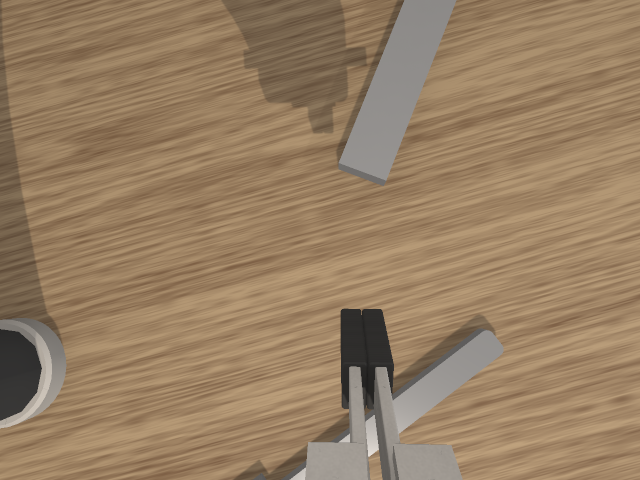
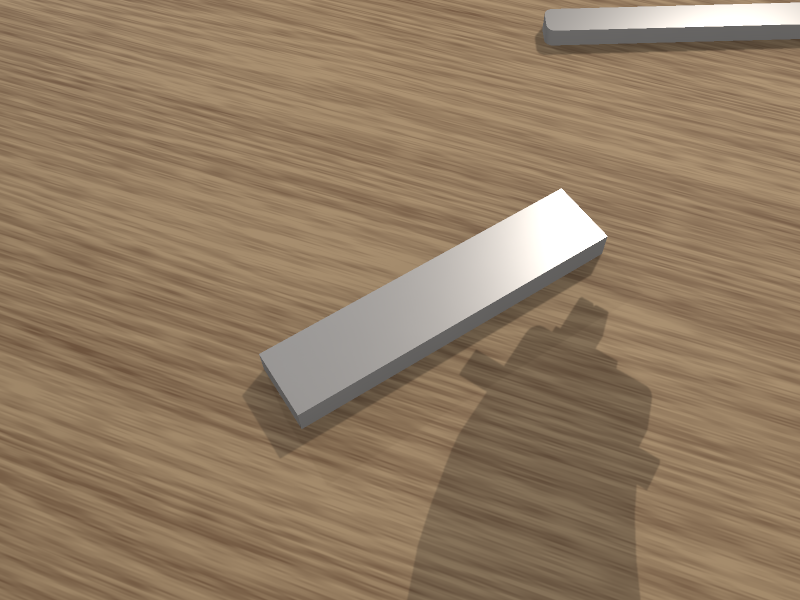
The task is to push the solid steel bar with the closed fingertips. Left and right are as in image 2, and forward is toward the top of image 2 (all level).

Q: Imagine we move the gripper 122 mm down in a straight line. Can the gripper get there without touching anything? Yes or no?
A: Yes
